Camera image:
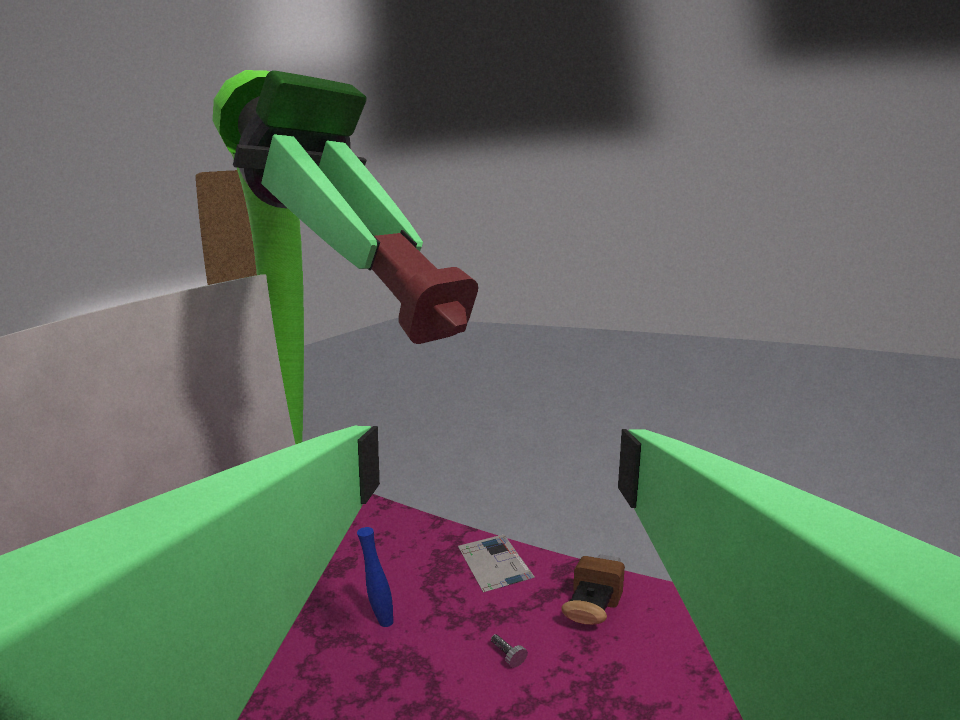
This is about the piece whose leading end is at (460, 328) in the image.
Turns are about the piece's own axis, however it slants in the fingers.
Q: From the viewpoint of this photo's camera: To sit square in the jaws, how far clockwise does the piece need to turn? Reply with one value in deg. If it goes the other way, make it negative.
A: 9

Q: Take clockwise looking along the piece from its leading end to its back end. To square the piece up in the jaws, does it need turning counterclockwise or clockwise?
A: clockwise
